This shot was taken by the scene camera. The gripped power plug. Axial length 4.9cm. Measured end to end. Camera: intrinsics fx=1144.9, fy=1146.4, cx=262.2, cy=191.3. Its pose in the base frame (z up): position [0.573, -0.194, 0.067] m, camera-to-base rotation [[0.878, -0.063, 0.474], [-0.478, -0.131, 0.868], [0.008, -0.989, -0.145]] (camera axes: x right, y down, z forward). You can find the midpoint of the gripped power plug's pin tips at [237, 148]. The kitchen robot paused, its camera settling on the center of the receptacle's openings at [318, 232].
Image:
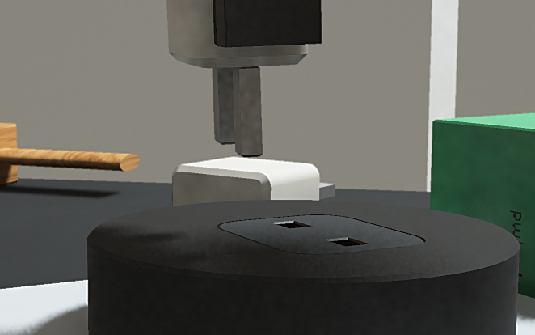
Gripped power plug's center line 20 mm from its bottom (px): [233, 48]
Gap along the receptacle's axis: 0.0181 m
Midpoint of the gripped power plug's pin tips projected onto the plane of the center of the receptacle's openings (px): [236, 238]
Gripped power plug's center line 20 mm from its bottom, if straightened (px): [237, 48]

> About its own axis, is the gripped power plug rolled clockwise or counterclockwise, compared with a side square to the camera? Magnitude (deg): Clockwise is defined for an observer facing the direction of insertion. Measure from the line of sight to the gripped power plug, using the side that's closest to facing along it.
Counterclockwise, 11.4°

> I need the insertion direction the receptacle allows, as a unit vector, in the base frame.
[0.00, 0.00, -1.00]

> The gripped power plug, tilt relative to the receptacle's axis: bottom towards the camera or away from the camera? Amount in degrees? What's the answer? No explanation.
Away, 0.9°

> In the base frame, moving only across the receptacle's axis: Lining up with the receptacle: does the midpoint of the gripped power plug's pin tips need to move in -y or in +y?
-y

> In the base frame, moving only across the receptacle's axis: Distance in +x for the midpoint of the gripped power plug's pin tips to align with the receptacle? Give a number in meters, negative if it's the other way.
0.0180

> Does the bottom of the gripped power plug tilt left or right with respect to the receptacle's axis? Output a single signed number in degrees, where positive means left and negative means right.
-2.2

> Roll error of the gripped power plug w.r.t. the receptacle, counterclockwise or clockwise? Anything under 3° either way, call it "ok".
Clockwise

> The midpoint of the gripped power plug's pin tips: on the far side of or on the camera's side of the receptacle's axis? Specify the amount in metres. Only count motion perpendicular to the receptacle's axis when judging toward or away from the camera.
Camera's side, 0.0071 m

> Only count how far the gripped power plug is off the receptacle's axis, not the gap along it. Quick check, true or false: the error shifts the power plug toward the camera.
True

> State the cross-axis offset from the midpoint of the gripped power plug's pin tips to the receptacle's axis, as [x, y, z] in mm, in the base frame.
[18.0, -2.0, 0.0]
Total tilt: 2.3°
